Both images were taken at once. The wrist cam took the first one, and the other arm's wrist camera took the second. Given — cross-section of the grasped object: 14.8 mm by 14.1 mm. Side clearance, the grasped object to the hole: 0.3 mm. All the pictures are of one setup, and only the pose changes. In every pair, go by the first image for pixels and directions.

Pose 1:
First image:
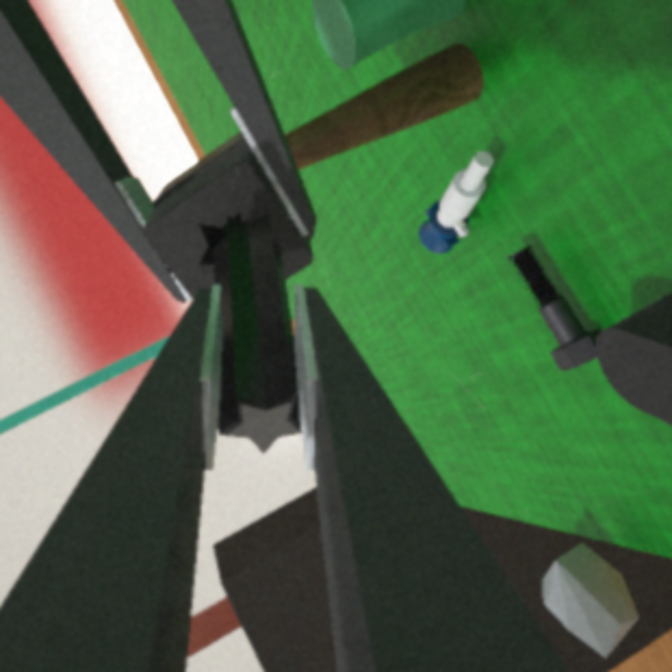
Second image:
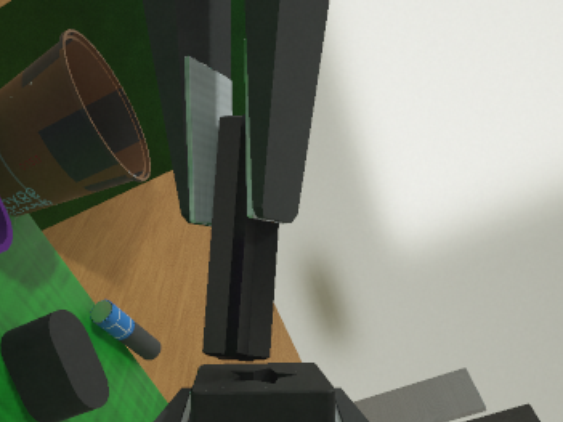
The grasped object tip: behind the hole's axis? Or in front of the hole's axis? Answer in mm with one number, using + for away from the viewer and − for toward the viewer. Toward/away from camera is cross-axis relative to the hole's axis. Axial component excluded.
-4
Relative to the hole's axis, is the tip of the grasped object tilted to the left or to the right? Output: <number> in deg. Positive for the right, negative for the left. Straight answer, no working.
-8
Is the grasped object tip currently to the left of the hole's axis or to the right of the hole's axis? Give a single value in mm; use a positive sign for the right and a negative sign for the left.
4
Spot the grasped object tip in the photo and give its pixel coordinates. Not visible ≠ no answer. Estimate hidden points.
(246, 237)
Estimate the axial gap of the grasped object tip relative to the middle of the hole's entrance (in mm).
4 mm

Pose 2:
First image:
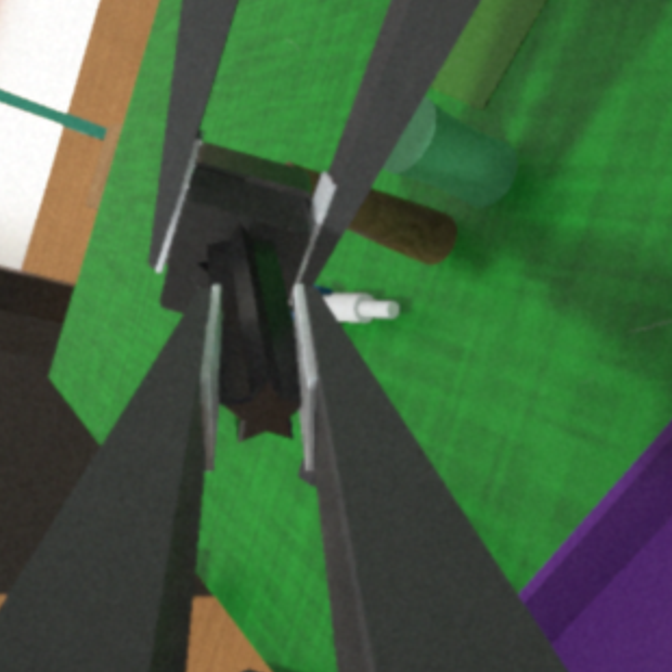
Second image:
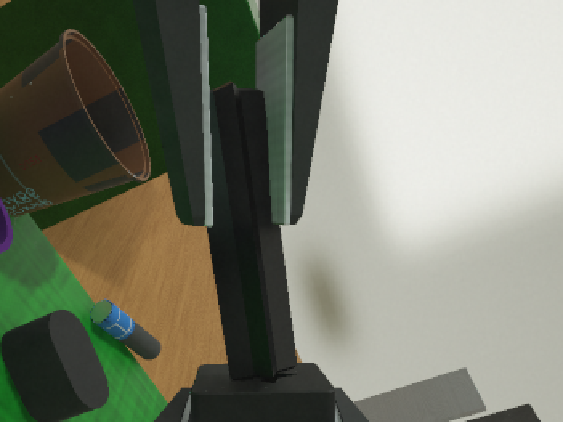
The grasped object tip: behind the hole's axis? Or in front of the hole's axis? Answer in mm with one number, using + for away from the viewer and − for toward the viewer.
-6
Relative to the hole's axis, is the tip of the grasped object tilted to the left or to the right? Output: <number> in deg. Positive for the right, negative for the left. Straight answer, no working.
-7
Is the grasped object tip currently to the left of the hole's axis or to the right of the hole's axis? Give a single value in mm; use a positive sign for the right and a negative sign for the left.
1
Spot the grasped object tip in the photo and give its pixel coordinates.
(240, 251)
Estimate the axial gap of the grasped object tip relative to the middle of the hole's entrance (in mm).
2 mm

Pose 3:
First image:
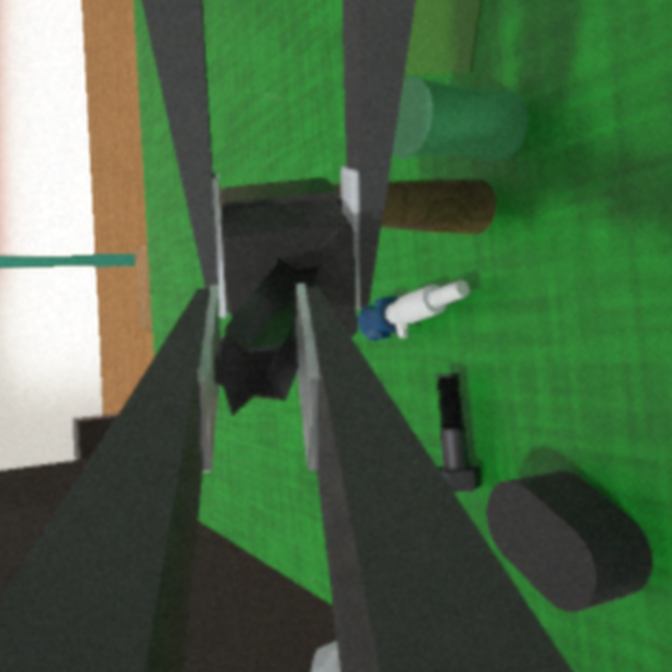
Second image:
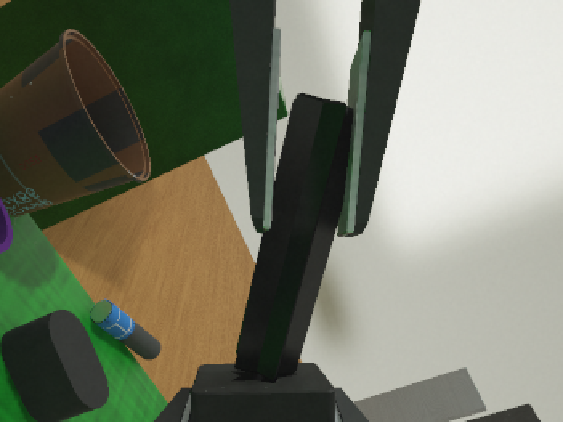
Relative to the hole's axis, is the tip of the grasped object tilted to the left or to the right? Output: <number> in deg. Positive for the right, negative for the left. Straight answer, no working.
11
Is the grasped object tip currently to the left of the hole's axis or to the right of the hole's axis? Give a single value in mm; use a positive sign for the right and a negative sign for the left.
0
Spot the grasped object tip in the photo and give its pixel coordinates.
(291, 292)
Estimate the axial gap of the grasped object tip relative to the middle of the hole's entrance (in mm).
2 mm

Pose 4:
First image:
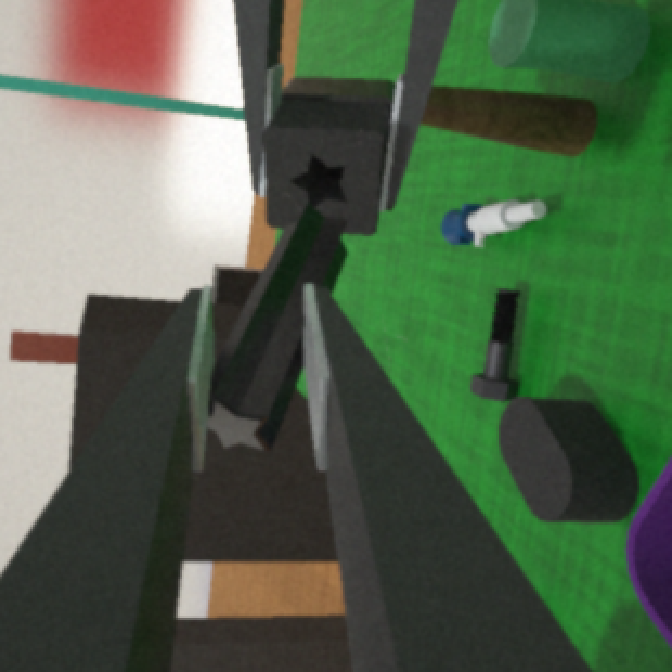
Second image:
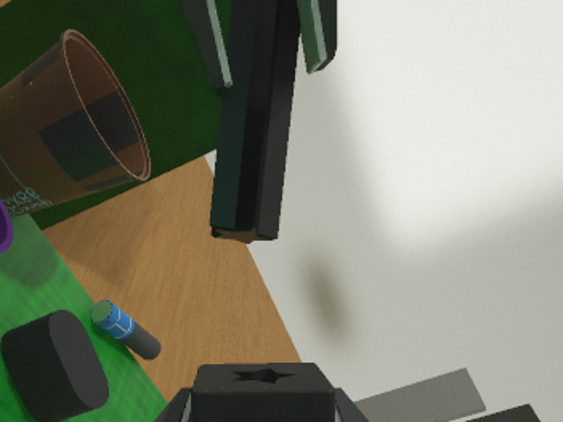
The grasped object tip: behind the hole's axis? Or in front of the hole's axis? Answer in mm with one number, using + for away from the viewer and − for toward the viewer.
-3
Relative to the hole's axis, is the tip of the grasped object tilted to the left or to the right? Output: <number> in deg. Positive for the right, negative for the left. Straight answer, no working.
4
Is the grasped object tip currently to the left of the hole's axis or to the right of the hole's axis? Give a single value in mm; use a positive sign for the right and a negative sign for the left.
3
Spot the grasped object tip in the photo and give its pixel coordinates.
(320, 230)
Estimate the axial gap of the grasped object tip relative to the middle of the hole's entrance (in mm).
30 mm

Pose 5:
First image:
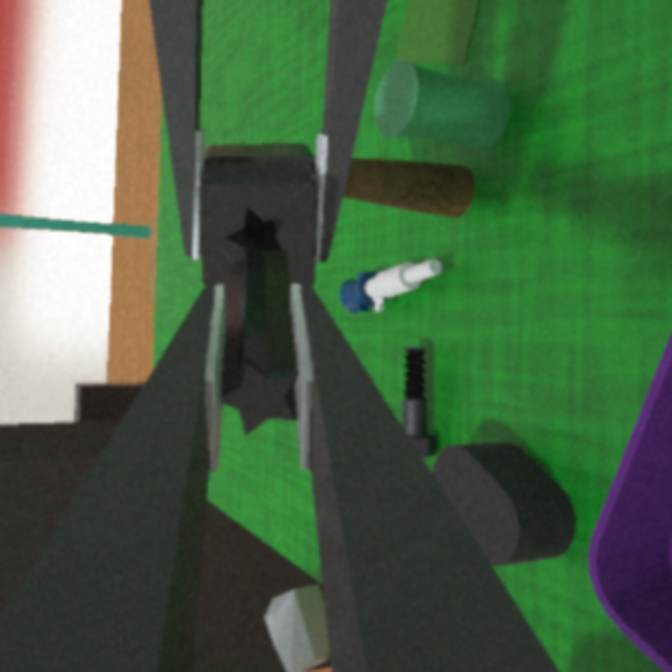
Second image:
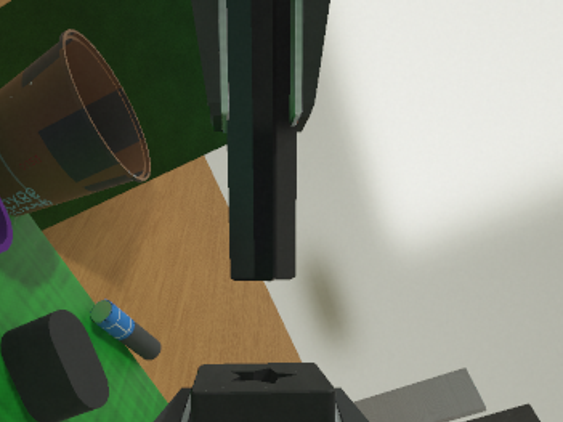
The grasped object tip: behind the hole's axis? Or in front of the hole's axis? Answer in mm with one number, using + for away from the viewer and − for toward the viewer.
0
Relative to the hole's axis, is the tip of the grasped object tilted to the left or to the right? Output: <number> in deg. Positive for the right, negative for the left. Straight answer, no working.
0
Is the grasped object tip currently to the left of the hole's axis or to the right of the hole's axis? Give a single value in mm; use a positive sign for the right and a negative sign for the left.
0
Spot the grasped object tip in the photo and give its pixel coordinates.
(258, 268)
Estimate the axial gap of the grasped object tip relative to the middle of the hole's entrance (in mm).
21 mm
